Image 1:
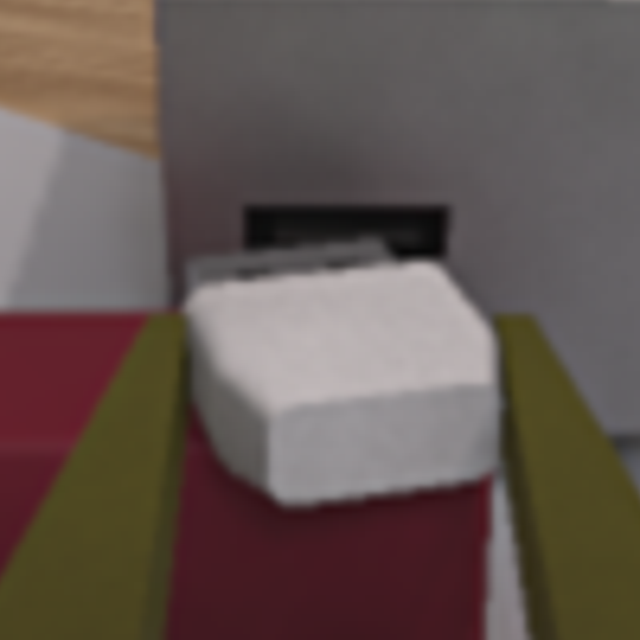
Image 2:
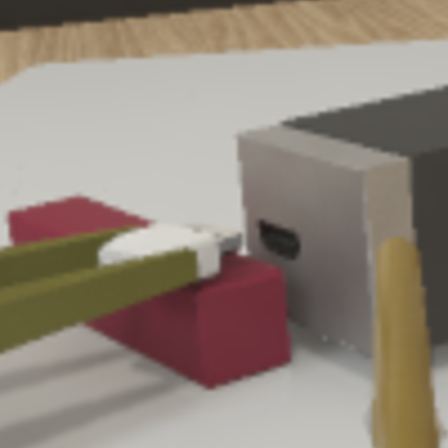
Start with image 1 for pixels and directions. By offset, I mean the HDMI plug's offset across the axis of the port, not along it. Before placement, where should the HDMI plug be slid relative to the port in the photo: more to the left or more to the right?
It should be slid more to the right.
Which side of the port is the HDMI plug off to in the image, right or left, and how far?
Left, 4.7 mm
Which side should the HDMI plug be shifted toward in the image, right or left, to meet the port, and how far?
Right, 4.7 mm
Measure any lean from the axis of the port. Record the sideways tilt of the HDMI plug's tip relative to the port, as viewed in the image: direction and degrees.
Left, 14.6°
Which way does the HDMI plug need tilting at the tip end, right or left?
Right
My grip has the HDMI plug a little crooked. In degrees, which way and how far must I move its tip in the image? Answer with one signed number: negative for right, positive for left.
-14.6°
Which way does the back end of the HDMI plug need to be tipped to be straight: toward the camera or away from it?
The back end needs to be tipped away from the camera.
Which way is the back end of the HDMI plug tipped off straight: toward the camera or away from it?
The back end is tipped toward the camera.
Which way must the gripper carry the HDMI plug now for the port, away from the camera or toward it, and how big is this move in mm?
Away from the camera, 2.1 mm.
